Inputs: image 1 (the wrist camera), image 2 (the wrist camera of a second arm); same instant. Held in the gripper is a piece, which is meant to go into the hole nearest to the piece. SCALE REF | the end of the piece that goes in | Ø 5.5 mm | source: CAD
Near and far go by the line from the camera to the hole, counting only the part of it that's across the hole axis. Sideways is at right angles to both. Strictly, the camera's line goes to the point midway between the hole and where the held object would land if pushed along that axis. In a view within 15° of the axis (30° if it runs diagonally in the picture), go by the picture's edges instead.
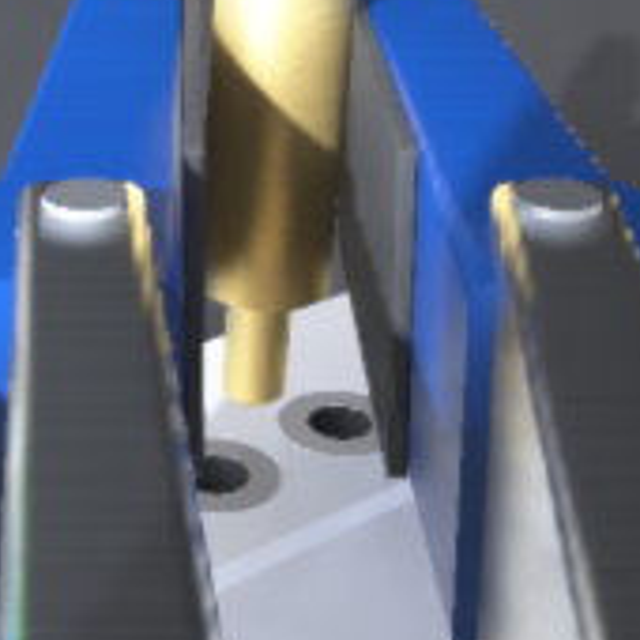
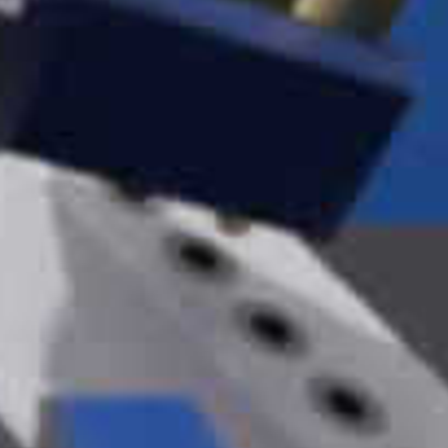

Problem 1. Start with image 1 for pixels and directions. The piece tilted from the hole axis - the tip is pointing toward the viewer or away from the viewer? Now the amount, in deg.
Away, 0.7 degrees

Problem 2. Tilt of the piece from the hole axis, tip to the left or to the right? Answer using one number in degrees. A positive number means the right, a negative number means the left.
-2.2

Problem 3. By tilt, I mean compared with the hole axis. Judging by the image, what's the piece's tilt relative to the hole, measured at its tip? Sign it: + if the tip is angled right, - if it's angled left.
-2.2°
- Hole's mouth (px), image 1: (215, 475)
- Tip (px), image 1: (252, 395)
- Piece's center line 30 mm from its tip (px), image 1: (280, 68)
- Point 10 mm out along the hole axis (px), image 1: (218, 372)
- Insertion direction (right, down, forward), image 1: [-0.03, 0.96, 0.28]
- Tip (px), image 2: (229, 228)
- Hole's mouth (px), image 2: (200, 257)
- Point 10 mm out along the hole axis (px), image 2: (231, 200)
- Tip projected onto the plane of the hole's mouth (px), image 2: (205, 271)
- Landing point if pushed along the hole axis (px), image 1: (249, 472)

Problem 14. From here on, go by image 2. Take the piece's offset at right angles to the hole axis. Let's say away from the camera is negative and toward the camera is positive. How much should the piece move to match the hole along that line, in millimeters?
-3 mm

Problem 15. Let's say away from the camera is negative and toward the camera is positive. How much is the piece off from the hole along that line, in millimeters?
+3 mm
